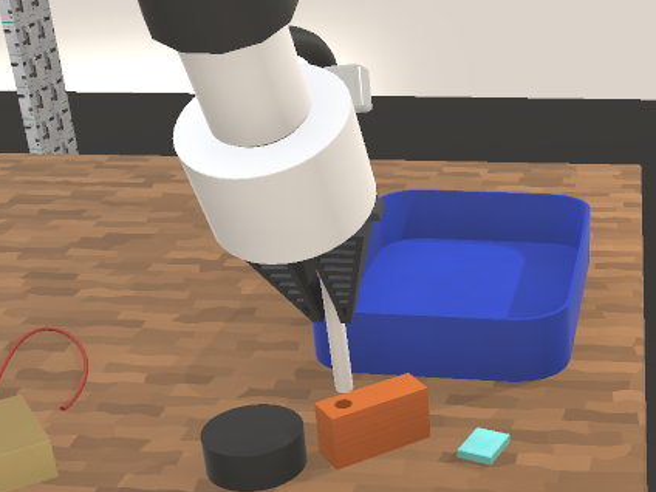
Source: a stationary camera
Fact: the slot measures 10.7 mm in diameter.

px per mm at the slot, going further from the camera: 0.8
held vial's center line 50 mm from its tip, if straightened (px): (337, 310)
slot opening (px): (343, 404)
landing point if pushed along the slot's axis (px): (346, 406)
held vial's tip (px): (344, 389)
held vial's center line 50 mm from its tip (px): (333, 310)
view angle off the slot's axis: 60.6 deg
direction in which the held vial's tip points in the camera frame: [0.05, 0.89, 0.46]
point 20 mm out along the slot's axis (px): (340, 373)
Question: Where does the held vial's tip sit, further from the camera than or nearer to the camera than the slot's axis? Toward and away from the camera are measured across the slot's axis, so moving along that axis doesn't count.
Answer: nearer
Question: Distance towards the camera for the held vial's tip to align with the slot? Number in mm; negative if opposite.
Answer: -3.8
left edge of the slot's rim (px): (334, 404)
